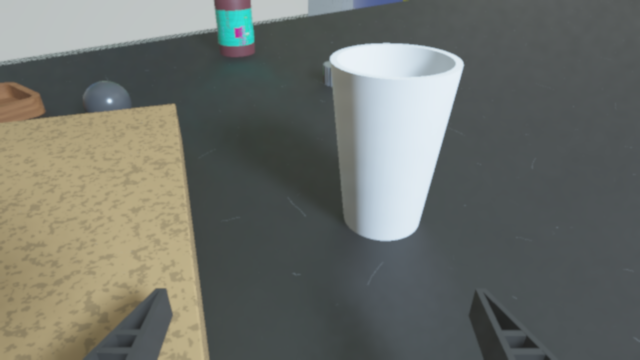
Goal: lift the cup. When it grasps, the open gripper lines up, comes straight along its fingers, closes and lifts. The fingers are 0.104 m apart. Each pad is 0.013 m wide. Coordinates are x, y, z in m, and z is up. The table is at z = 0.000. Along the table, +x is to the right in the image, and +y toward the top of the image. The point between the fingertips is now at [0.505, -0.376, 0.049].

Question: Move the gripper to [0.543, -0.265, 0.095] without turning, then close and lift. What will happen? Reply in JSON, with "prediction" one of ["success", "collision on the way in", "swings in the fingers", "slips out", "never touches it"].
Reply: {"prediction": "success"}
